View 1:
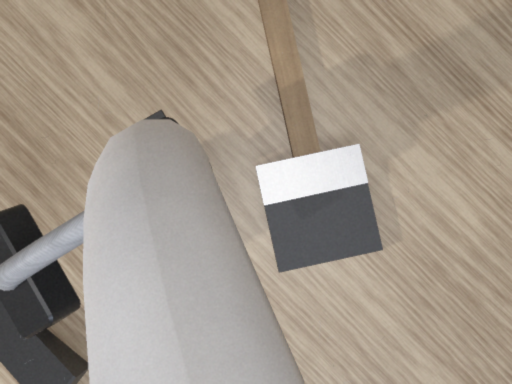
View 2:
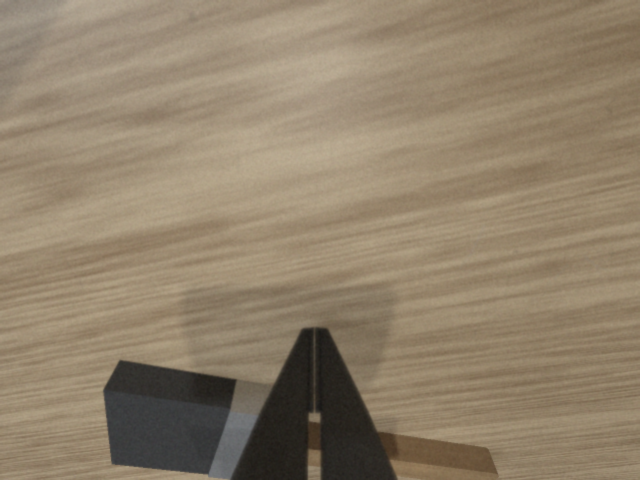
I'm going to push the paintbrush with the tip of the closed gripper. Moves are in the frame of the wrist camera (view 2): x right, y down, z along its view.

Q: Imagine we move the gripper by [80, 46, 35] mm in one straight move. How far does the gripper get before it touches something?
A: All the way

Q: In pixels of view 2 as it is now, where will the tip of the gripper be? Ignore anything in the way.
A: [498, 414]

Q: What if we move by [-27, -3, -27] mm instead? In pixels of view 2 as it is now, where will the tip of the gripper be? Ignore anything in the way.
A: [203, 348]

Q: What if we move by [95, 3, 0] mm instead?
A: [601, 341]
